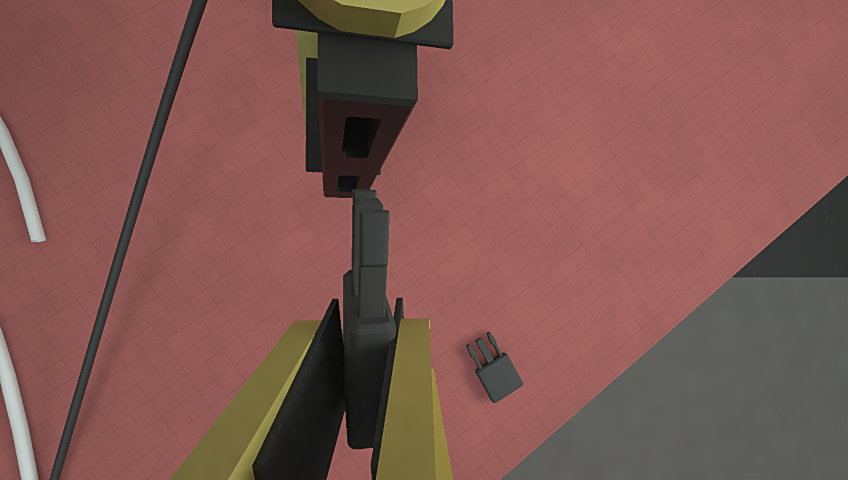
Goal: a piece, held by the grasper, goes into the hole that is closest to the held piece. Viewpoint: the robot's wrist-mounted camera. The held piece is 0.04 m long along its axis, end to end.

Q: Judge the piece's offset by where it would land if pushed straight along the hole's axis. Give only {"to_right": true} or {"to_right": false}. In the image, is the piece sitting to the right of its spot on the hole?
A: {"to_right": true}
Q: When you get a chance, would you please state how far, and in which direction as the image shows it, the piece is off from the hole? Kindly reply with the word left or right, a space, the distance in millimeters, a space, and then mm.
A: right 1.6 mm
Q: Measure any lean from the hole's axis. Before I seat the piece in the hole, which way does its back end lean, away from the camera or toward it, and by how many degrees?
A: Away from the camera, by 22 degrees.
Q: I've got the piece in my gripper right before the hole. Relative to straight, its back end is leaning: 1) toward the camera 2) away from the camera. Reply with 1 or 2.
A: 2
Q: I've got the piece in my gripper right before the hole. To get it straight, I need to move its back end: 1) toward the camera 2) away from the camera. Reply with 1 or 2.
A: 1
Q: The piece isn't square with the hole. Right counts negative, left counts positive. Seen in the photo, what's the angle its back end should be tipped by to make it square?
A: -2°
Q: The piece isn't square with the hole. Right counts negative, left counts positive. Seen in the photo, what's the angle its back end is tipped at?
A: 2°
